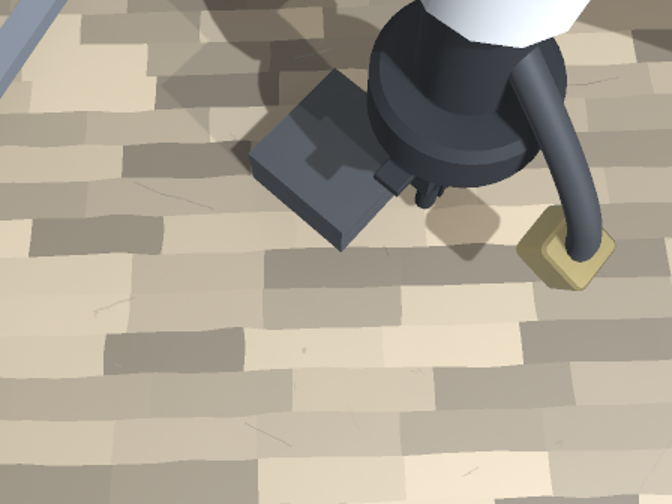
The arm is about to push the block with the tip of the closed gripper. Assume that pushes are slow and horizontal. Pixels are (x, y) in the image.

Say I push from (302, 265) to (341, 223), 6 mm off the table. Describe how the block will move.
It slides, and turns counterclockwise by about 20° (seen from above).
